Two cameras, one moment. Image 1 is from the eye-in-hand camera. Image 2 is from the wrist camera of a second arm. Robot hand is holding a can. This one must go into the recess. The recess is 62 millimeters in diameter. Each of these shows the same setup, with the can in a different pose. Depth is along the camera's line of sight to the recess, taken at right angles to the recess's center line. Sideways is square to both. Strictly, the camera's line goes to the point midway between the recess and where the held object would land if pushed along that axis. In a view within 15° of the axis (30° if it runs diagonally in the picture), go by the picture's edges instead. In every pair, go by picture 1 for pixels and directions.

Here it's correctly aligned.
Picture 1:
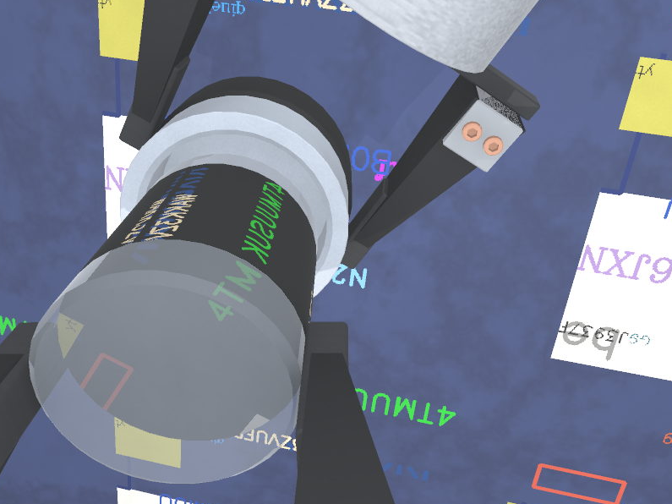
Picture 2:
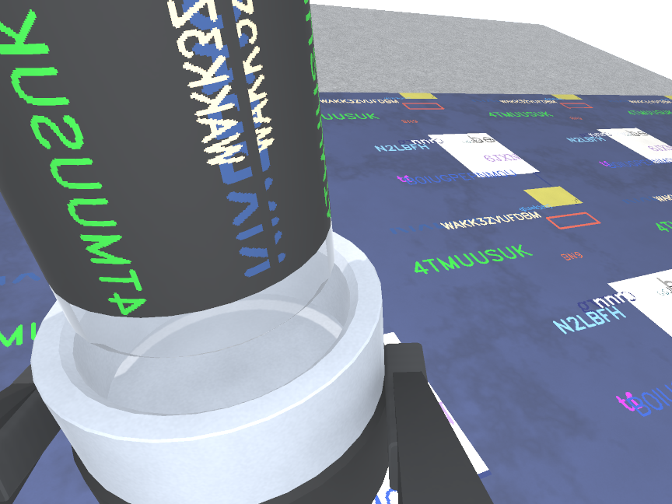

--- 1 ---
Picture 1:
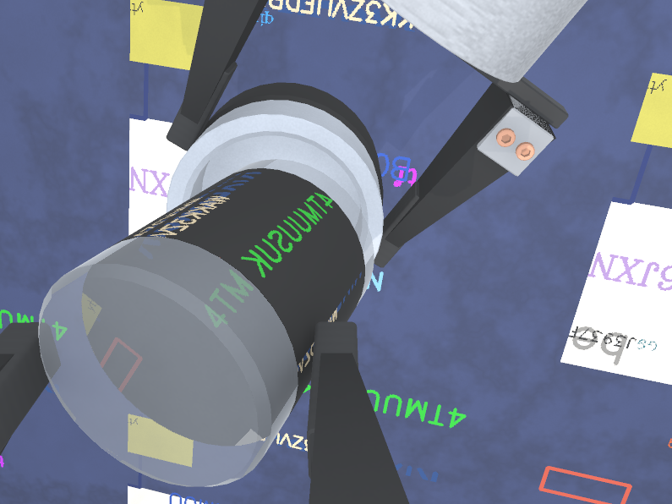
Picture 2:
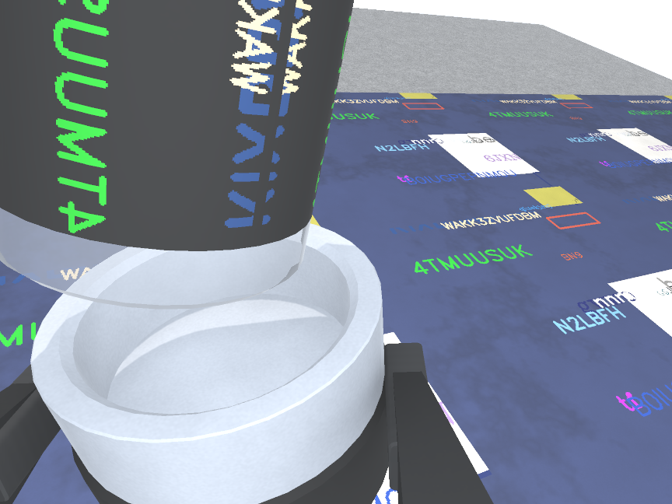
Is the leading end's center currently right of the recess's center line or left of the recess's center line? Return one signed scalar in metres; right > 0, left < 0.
+0.0067
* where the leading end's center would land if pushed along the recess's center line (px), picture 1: (295, 219)
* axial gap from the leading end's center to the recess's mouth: 0.0205 m

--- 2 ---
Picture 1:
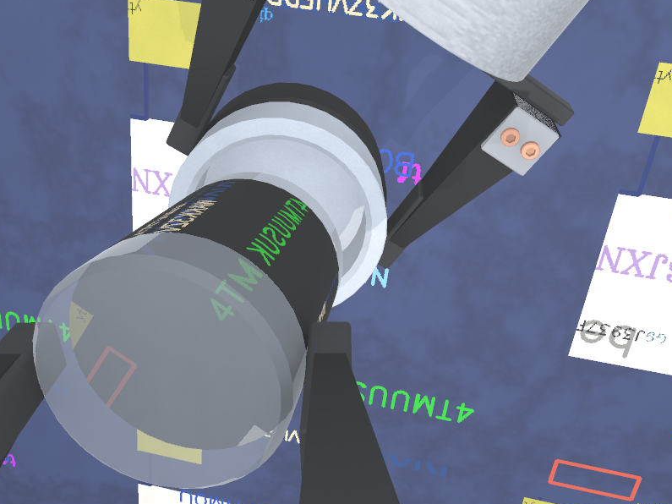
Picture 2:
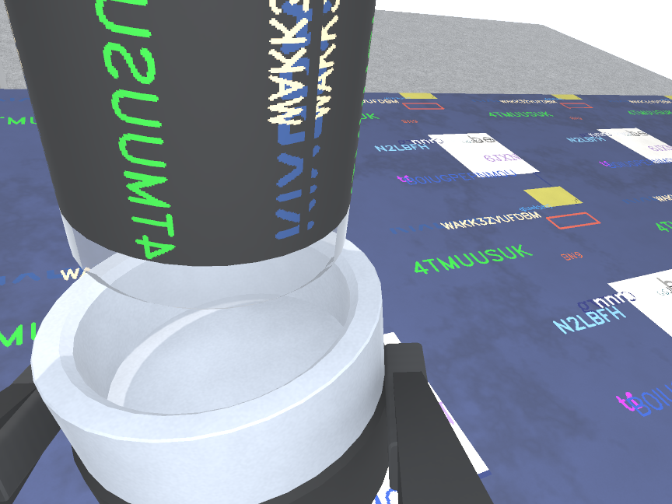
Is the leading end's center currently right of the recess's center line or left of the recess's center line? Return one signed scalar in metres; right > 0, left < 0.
-0.0038
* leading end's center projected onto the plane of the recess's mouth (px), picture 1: (264, 235)
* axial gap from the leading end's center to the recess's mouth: 0.0158 m

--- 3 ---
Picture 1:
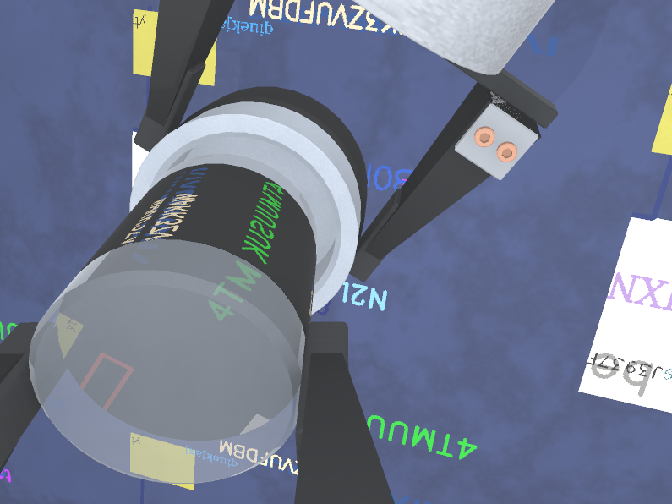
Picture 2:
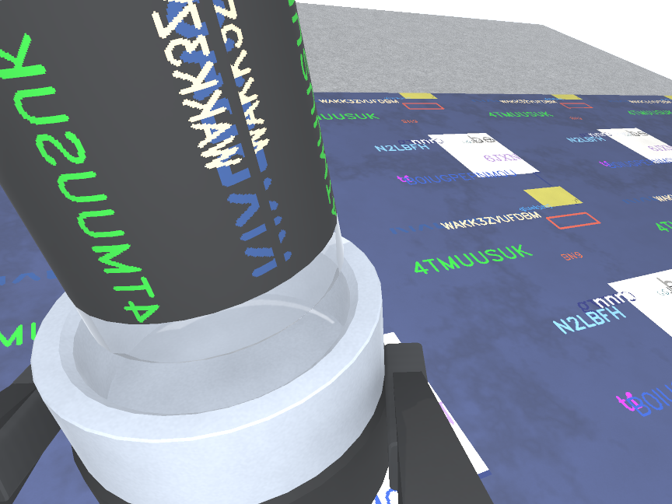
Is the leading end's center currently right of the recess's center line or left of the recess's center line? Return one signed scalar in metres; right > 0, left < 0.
-0.0027
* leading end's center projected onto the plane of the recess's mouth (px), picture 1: (234, 230)
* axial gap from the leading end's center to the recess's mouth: 0.0051 m

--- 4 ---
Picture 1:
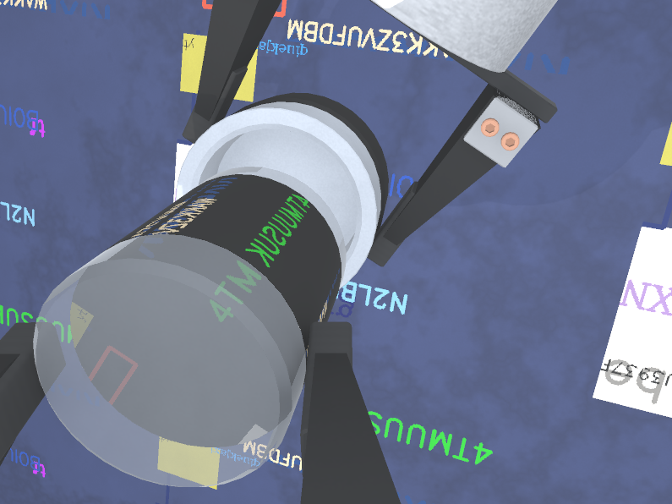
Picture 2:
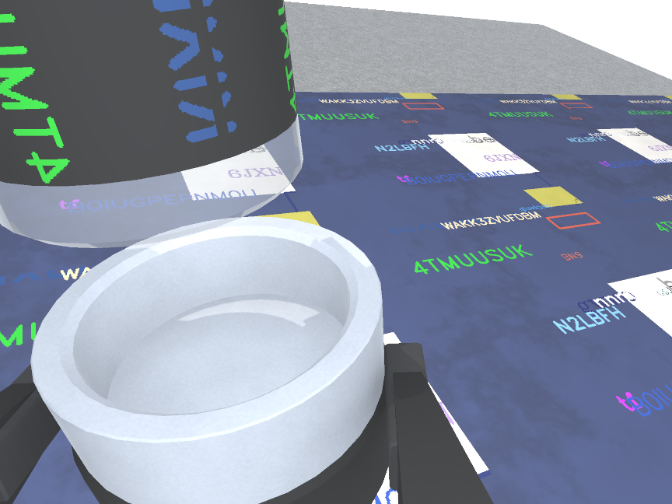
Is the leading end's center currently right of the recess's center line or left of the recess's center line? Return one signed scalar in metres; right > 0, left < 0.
+0.0029
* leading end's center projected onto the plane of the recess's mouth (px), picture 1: (282, 224)
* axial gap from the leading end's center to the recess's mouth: 0.0293 m

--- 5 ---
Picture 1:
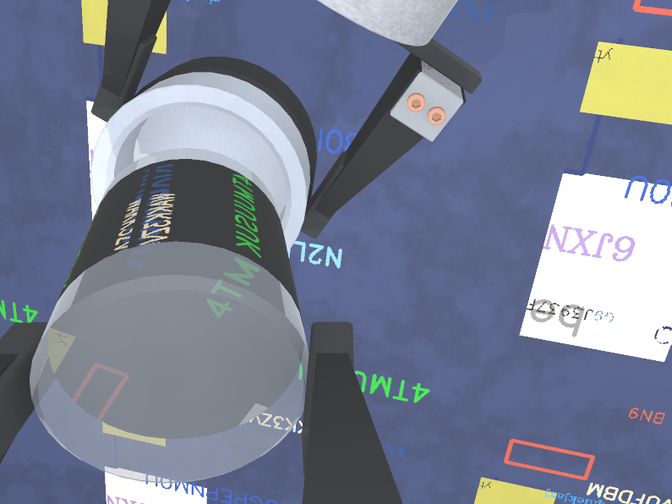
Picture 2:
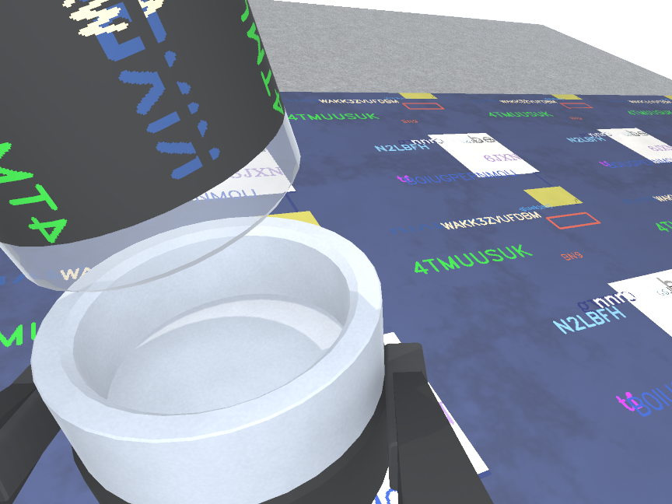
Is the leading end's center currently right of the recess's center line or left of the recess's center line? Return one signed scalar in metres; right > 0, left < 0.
+0.0040
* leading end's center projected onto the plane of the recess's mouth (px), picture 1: (209, 201)
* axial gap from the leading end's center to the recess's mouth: 0.0254 m
